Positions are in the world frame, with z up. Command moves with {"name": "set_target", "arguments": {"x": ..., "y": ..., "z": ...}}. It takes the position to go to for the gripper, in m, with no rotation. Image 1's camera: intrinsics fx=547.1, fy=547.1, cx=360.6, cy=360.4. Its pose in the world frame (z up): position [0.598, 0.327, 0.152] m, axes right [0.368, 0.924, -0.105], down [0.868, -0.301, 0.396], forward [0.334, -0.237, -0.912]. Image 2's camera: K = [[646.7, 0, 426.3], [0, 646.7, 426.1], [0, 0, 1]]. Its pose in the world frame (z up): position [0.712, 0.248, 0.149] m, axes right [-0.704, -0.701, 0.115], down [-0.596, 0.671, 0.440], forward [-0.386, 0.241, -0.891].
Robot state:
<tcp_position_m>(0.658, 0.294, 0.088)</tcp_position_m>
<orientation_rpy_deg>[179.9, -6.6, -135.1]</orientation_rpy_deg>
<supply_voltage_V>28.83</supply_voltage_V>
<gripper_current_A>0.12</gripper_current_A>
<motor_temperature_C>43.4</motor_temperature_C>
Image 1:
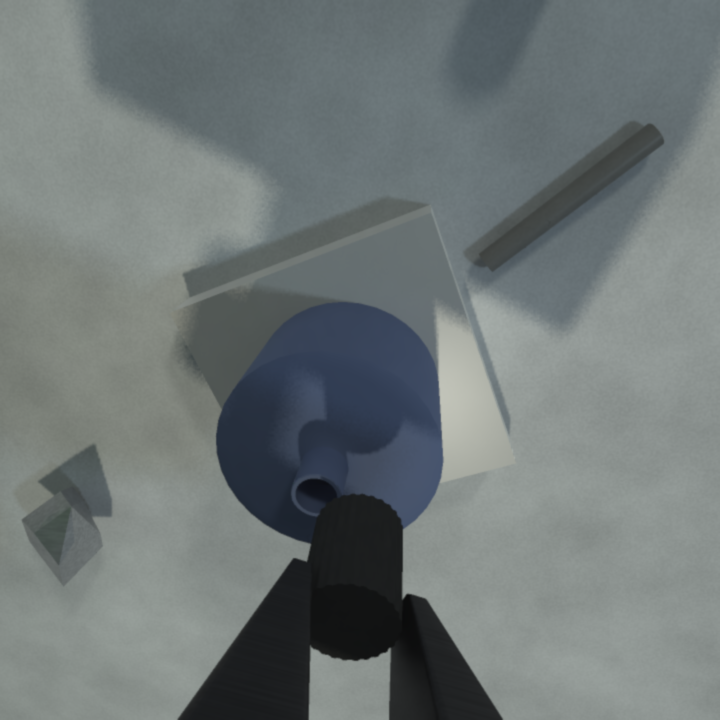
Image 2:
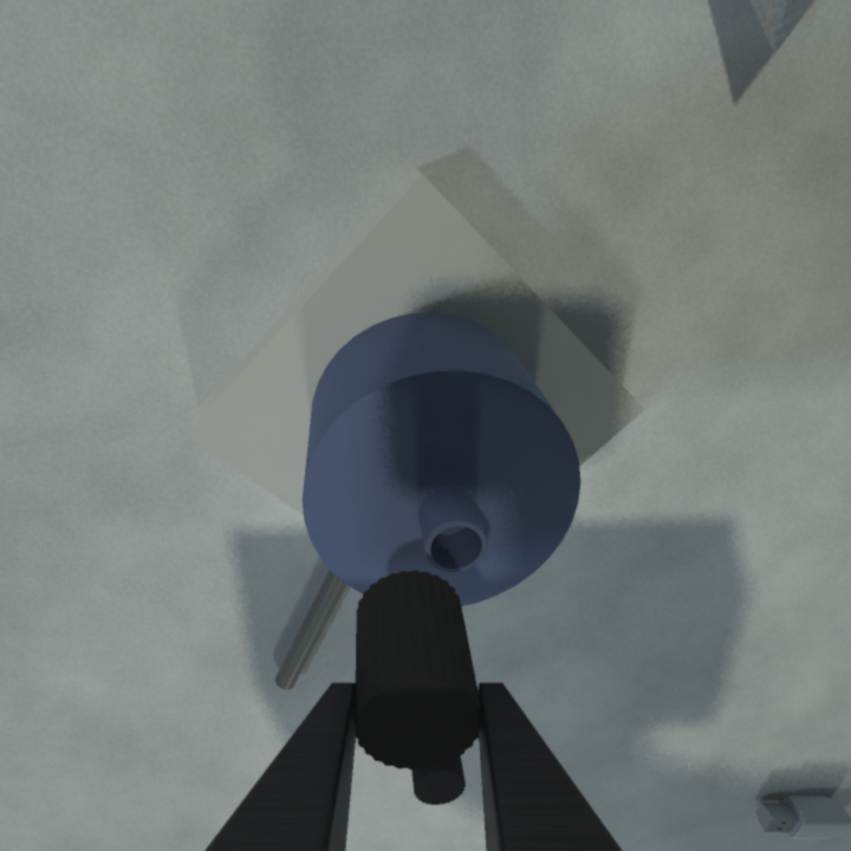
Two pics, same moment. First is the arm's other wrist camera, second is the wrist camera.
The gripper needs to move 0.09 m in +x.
{"name": "set_target", "arguments": {"x": 0.748, "y": 0.294, "z": 0.088}}

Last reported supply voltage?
28.83 V

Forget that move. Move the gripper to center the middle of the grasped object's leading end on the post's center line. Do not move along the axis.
{"name": "set_target", "arguments": {"x": 0.655, "y": 0.285, "z": 0.088}}
